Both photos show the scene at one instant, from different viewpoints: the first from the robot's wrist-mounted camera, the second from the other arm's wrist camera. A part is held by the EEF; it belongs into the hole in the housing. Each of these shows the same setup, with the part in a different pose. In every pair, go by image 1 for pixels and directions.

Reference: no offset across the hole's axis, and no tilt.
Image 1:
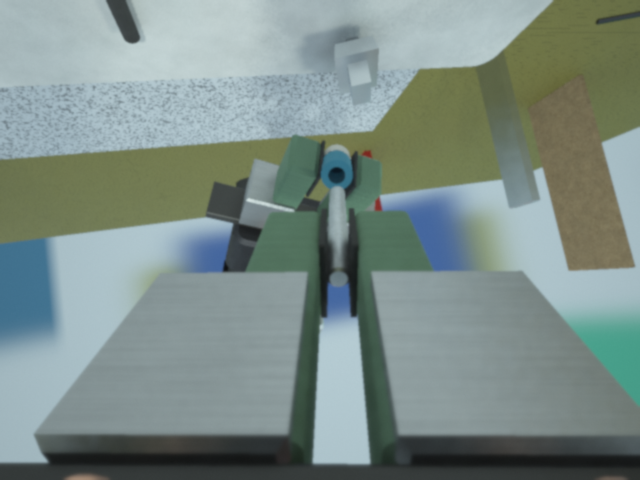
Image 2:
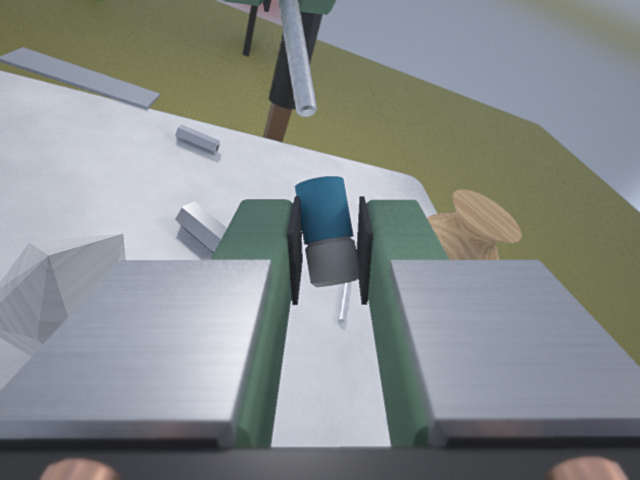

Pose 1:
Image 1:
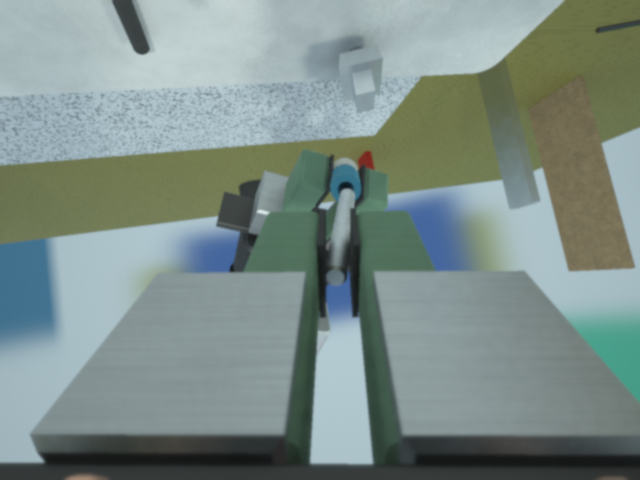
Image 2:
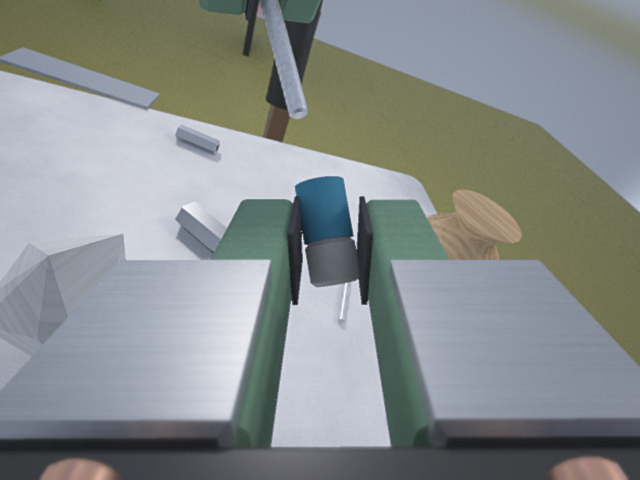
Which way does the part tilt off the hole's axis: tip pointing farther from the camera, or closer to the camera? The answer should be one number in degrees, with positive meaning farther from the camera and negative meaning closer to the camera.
1.9

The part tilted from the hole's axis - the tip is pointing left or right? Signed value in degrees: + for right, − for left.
4.8

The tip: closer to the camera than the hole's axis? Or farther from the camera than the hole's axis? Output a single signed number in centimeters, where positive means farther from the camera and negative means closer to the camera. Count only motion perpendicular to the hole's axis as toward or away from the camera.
-0.5
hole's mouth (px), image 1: (345, 189)
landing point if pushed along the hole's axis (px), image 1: (345, 175)

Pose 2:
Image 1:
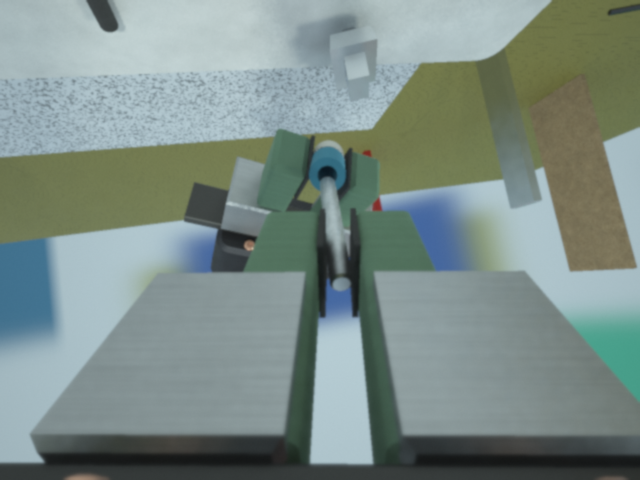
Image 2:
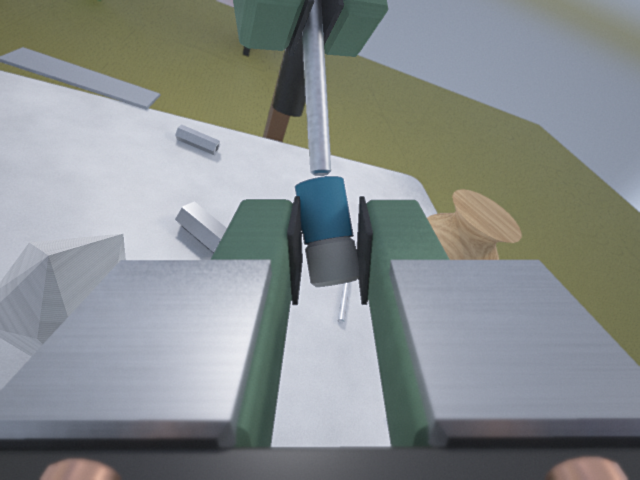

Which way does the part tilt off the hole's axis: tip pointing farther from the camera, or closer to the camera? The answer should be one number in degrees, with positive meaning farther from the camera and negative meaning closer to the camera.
-5.5

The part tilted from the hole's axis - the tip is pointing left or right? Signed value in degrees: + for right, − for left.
-4.9

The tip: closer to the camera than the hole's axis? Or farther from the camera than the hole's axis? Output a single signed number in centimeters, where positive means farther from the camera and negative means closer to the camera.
0.2
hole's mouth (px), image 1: (327, 175)
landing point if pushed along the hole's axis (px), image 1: (327, 181)

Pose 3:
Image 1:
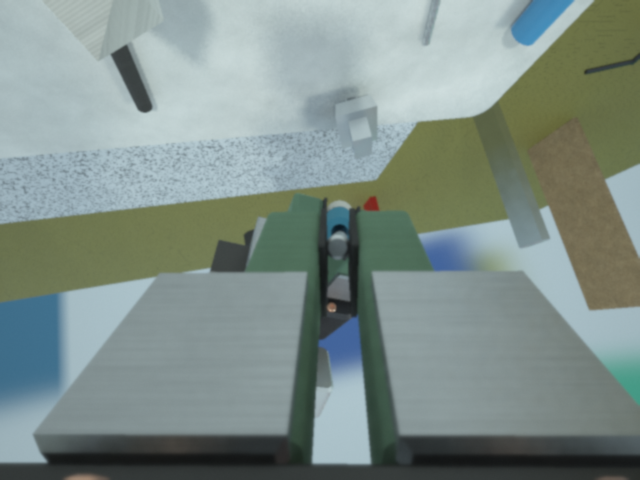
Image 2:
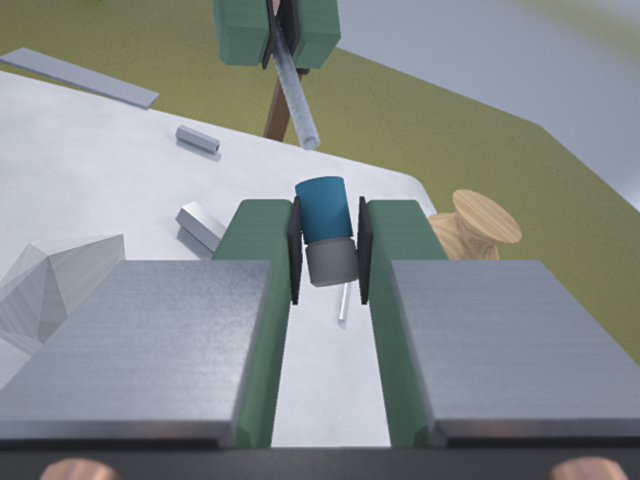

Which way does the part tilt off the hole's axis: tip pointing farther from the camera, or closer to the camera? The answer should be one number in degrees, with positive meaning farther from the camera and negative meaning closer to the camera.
19.4

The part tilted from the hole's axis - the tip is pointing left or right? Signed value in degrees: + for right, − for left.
0.6

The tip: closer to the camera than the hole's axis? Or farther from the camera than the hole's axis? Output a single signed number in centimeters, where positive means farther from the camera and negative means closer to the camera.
-0.1
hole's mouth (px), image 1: (339, 232)
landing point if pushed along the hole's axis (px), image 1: (339, 228)

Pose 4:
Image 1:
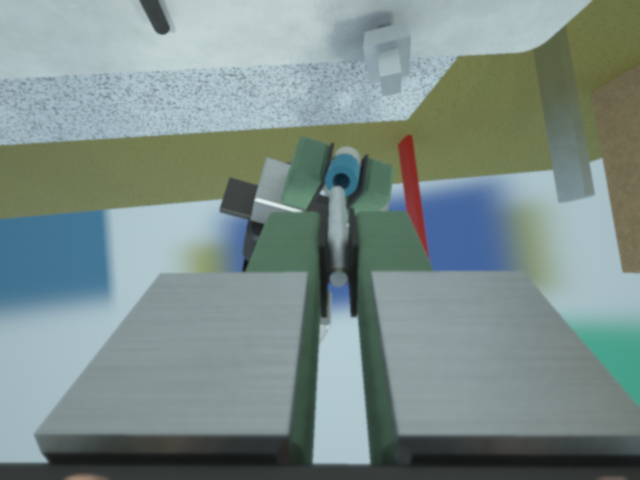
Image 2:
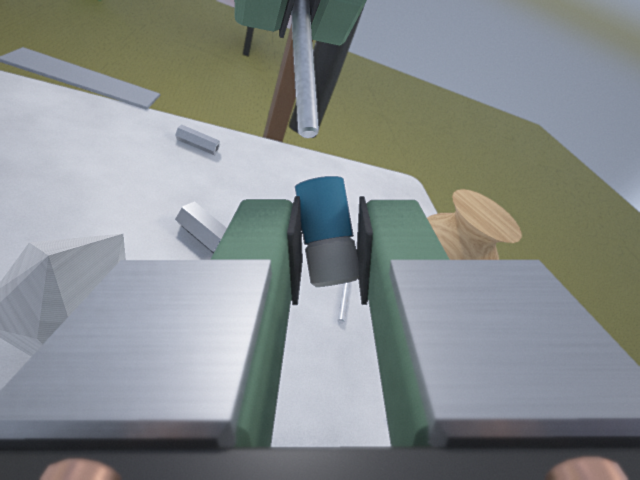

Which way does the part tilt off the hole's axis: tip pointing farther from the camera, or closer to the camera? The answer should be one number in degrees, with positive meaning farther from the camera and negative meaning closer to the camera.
4.3

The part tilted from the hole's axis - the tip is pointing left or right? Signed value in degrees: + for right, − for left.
-6.0

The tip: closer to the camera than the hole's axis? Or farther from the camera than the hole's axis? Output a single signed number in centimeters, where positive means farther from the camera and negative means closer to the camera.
-0.1
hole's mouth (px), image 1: (341, 181)
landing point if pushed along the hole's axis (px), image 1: (341, 178)

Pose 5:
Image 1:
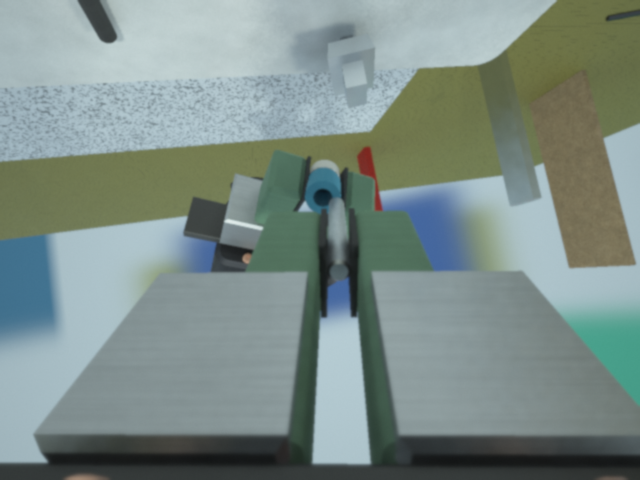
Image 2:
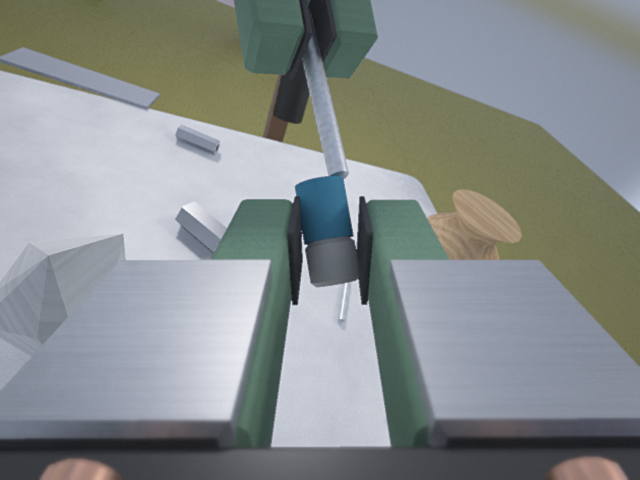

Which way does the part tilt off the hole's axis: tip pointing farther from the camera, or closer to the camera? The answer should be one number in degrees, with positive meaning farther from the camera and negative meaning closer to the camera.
7.5

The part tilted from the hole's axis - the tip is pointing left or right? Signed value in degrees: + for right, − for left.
0.0

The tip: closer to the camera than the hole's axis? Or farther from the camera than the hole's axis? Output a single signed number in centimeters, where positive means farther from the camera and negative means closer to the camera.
0.2
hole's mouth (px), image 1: (322, 197)
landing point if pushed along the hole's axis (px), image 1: (336, 203)
